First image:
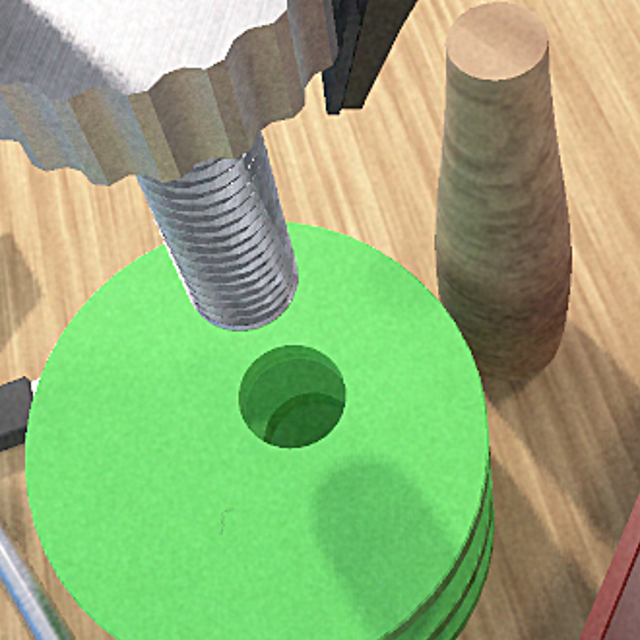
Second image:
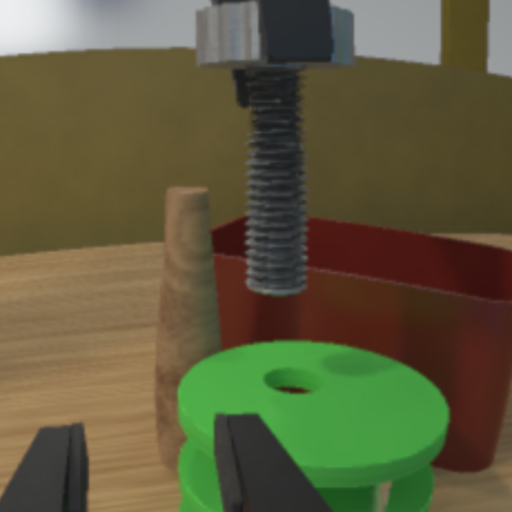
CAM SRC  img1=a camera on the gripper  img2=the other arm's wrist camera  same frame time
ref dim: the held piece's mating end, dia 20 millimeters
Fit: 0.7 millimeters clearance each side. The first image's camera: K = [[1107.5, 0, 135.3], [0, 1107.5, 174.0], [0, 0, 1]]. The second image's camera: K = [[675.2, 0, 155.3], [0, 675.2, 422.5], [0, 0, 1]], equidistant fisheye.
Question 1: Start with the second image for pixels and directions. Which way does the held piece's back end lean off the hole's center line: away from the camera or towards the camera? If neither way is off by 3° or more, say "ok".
ok
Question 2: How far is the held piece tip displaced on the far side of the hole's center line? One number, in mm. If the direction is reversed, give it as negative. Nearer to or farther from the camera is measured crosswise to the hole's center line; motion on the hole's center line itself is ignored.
-4
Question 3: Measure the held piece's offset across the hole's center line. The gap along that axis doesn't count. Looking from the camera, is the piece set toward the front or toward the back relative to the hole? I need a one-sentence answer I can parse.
It is set toward the front.
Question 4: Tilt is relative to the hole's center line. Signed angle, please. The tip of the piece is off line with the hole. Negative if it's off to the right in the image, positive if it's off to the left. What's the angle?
-1.6°
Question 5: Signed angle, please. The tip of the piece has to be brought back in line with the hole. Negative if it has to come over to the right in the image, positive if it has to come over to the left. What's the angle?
1.6°
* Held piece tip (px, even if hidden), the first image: [243, 283]
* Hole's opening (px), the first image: [291, 395]
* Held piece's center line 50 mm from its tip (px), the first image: [186, 120]
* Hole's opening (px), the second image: [293, 380]
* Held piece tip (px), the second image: [276, 287]
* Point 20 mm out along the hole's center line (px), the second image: [297, 326]
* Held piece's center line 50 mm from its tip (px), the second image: [276, 132]
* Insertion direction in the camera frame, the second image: [0.02, 0.88, 0.48]
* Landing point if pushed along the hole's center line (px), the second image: [271, 383]
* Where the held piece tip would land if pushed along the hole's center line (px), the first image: [278, 357]
